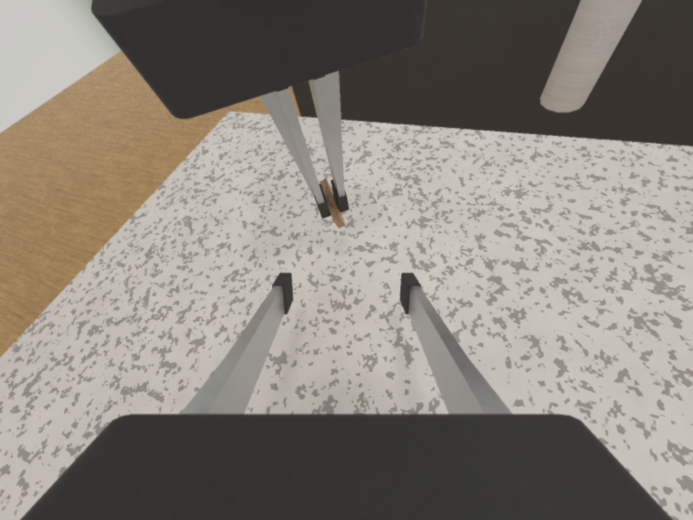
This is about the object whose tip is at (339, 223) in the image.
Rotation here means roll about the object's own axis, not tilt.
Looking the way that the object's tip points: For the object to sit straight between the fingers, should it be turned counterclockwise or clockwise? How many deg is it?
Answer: counterclockwise, 12.2°

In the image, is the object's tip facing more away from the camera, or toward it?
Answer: toward
